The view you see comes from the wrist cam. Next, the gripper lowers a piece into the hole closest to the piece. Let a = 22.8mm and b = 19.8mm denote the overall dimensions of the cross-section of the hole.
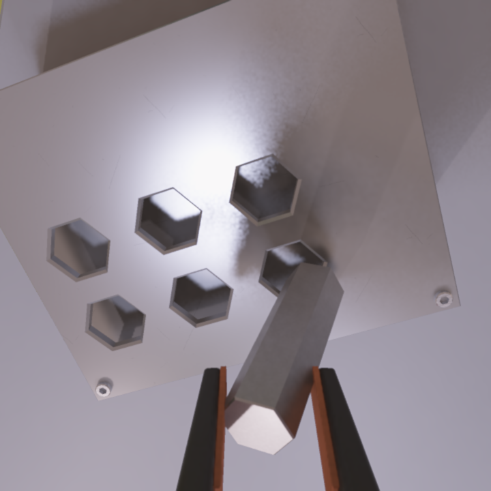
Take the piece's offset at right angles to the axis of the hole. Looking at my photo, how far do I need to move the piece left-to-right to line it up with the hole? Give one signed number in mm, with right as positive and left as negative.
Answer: -7 mm

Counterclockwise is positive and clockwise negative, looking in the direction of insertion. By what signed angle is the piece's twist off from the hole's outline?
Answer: -19°

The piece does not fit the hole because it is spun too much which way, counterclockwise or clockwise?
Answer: clockwise

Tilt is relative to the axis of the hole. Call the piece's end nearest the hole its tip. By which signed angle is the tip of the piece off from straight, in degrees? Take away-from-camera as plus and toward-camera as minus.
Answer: -7°

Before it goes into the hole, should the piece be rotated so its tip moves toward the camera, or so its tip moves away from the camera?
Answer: It should be rotated so its tip moves away from the camera.

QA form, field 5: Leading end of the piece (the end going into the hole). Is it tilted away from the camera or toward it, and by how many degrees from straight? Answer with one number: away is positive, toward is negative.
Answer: -7°

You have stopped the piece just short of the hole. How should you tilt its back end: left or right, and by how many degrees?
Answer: Right, 20°

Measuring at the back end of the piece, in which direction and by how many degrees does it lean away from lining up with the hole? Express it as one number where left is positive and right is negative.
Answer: +20°

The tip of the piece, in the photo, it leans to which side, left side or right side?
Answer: right

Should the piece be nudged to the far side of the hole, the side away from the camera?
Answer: No

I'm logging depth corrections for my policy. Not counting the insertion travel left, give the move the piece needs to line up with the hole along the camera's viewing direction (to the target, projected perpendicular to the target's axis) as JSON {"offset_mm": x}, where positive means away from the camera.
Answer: {"offset_mm": -3}
